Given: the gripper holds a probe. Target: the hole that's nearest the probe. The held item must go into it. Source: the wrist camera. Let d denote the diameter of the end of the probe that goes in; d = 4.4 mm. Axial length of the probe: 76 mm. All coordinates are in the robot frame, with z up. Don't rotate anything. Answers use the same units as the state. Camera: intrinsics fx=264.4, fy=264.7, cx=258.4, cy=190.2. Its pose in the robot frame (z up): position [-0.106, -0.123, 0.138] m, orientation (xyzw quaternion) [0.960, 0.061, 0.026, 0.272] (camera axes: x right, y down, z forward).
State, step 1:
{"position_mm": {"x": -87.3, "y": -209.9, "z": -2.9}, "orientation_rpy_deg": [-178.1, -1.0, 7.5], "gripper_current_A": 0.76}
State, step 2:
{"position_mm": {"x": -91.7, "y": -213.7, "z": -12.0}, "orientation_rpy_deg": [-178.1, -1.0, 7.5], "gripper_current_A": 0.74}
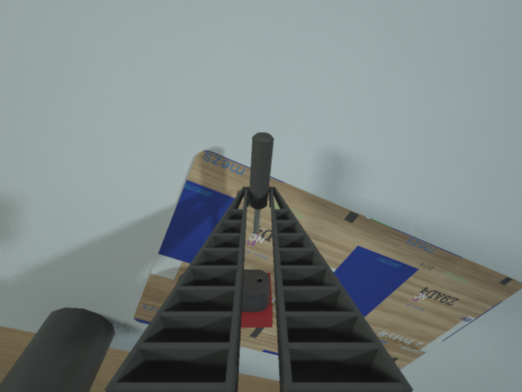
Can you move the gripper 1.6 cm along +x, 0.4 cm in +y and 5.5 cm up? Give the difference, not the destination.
{"x": 16.0, "y": 4.0, "z": 55.0}

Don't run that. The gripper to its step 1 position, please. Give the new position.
{"x": -87.3, "y": -209.9, "z": -2.9}

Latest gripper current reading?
0.74 A

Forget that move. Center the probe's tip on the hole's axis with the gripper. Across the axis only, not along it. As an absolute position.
{"x": -88.5, "y": -213.3, "z": -15.7}
